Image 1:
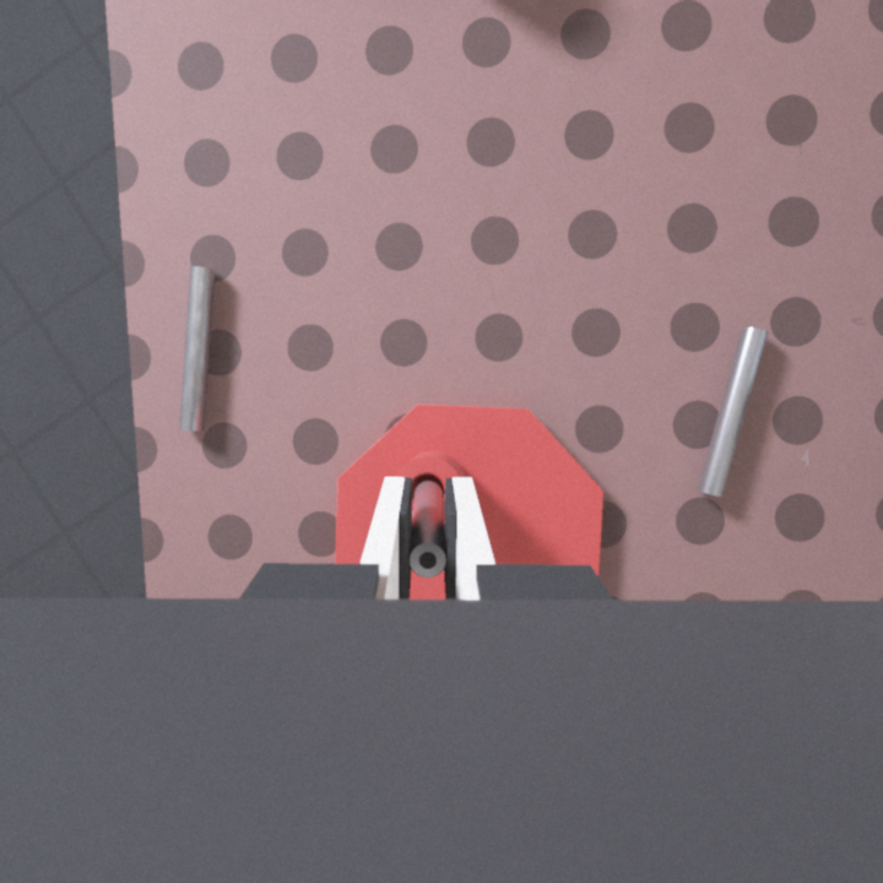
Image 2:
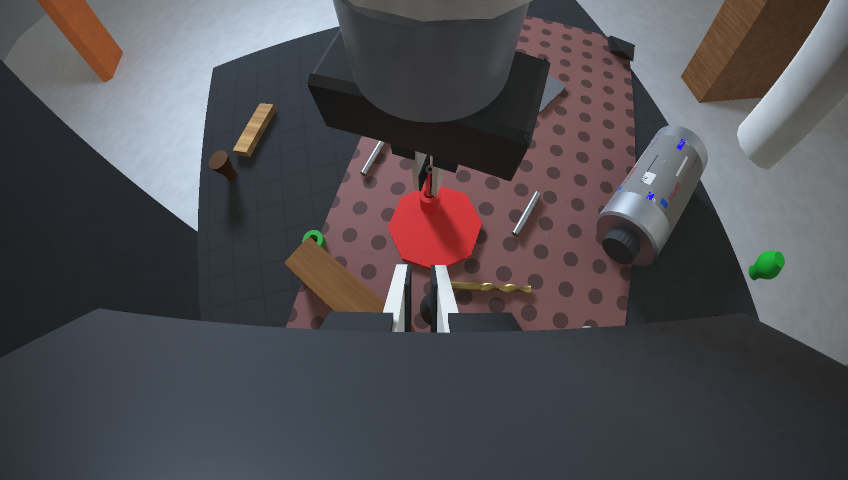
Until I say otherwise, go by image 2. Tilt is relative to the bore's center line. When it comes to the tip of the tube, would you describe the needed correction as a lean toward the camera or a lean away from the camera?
Toward
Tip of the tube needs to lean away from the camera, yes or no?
No
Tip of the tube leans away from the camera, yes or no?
Yes
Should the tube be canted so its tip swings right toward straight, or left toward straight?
Right
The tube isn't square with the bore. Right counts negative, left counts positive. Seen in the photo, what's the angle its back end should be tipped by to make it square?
1.7°
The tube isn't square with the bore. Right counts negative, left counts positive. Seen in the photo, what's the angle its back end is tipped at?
-1.7°
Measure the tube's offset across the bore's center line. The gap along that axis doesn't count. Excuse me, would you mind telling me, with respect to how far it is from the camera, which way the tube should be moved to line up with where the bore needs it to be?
Farther from the camera
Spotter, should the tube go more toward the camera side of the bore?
No
